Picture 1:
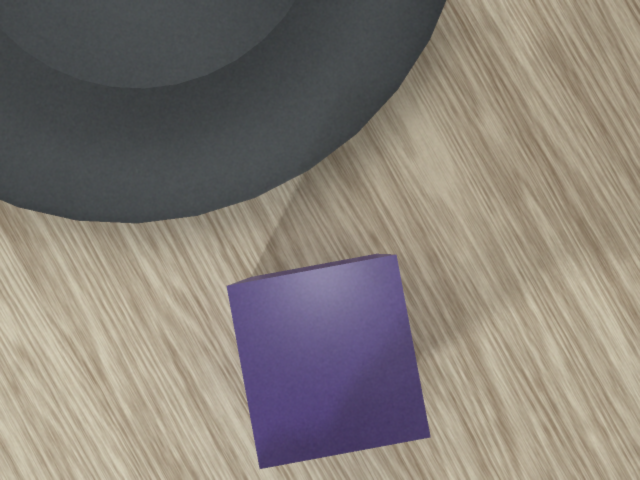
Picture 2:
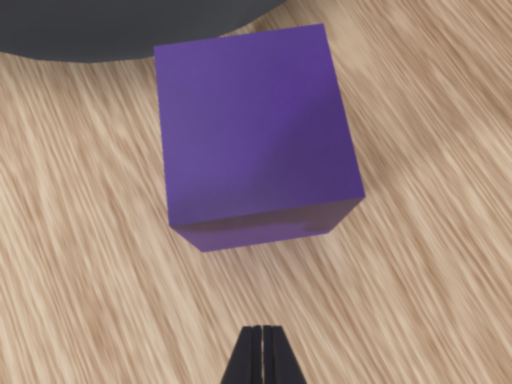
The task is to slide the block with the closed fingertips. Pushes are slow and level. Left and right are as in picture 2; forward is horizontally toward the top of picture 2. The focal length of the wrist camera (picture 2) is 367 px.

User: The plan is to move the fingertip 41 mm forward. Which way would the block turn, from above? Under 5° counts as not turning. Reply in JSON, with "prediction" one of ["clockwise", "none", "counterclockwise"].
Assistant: {"prediction": "none"}
